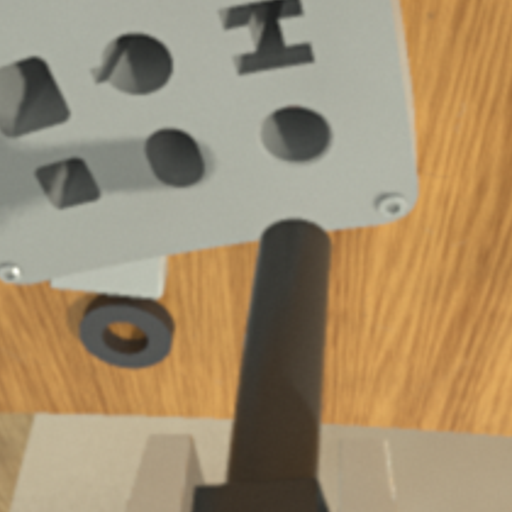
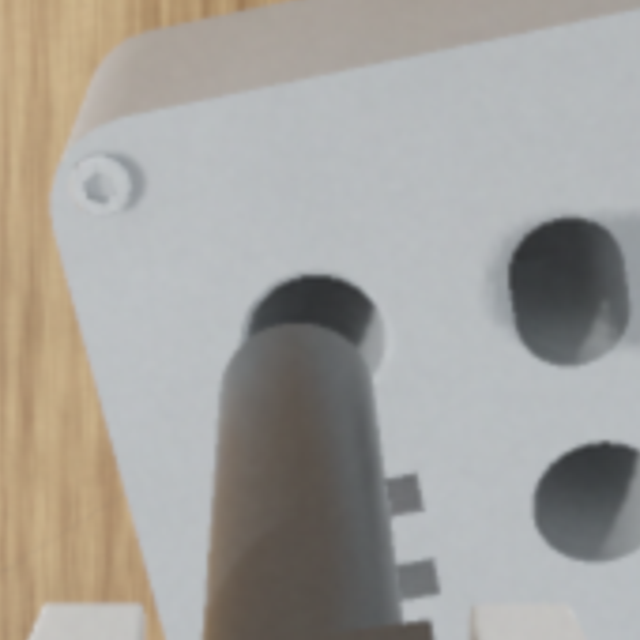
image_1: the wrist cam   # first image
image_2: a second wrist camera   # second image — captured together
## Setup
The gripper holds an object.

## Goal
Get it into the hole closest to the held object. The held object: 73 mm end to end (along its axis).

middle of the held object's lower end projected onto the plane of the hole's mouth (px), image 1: [306, 160]
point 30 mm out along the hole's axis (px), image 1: [279, 235]
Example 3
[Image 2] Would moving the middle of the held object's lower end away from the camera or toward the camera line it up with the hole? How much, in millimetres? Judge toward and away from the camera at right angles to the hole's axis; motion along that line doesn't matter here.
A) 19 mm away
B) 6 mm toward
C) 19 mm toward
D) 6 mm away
D
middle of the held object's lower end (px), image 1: [295, 246]
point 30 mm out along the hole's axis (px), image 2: [324, 478]
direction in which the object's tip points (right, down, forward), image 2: [0.00, -0.44, 0.90]
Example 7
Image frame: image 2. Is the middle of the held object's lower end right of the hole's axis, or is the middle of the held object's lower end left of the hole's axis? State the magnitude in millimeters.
left, 2 mm
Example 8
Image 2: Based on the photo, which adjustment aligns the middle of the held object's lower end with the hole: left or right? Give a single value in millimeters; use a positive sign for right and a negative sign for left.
2
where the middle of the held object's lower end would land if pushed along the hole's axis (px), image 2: [293, 287]
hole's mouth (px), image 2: [316, 342]
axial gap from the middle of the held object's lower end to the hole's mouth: 26 mm
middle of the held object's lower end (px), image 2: [296, 396]
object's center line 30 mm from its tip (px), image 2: [301, 573]
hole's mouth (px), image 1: [294, 136]
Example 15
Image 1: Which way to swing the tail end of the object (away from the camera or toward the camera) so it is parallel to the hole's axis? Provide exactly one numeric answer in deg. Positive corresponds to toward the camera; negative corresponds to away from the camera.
0
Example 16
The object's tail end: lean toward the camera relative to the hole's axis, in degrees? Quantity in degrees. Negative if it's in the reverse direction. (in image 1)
0
